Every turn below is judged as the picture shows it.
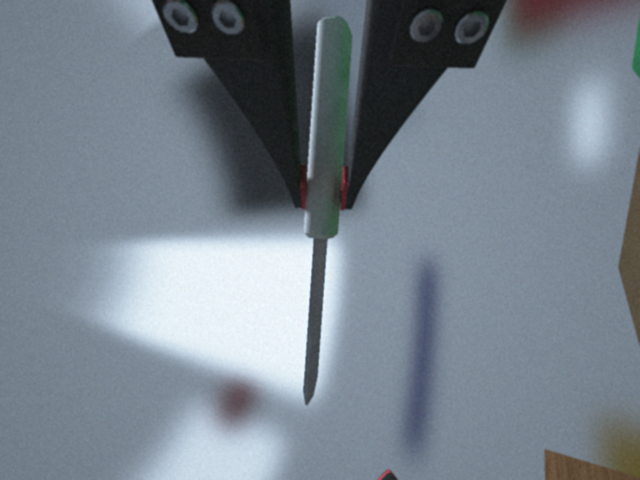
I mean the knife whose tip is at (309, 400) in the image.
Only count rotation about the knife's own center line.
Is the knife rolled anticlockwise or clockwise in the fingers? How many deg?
18.2° clockwise

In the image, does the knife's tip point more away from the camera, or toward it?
Away
